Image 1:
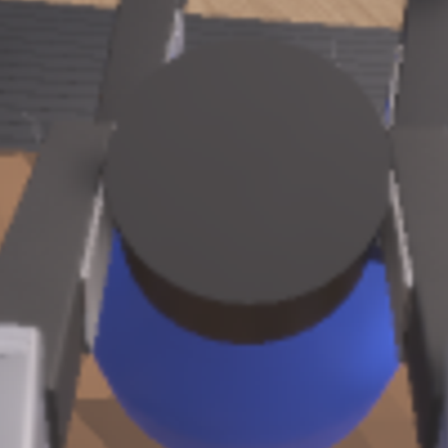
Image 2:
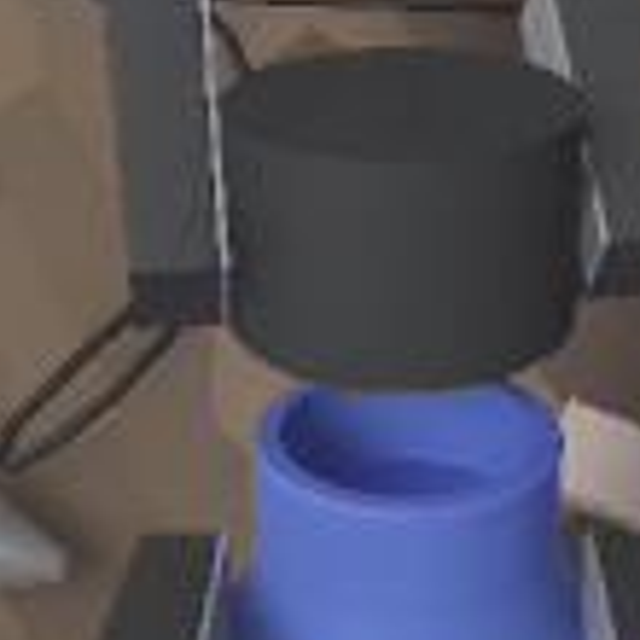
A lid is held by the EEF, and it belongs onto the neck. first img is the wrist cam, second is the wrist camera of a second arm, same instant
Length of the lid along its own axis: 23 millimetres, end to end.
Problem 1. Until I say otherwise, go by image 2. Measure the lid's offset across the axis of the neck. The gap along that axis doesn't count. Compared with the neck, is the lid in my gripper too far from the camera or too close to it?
It's too far from the camera.
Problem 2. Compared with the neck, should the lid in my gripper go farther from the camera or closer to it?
It should go closer to the camera.
